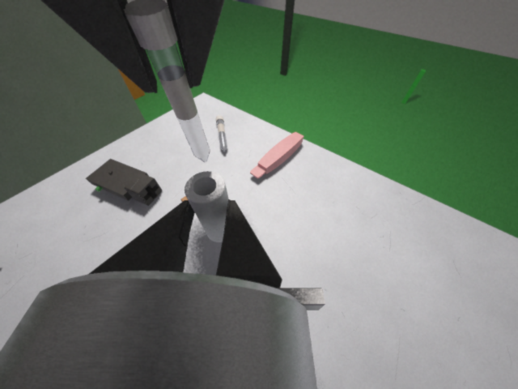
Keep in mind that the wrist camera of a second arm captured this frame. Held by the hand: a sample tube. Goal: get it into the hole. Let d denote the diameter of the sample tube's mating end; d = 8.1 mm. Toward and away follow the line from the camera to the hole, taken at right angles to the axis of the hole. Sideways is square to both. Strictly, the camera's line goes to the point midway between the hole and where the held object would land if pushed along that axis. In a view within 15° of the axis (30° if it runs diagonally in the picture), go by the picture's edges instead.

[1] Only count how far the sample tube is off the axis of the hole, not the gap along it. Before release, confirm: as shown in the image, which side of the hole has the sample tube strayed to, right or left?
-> Right

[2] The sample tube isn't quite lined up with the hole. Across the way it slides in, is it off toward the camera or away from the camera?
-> away

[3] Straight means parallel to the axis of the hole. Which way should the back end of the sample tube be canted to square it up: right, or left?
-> It should be canted right.

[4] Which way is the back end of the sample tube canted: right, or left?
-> It's canted left.

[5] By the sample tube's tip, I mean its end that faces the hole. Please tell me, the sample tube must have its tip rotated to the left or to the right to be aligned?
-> To the left.

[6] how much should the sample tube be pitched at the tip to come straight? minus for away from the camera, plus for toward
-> +6°

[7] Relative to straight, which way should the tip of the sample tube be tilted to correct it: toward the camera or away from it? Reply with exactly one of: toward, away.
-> toward

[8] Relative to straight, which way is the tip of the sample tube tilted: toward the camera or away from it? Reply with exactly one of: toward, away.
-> away
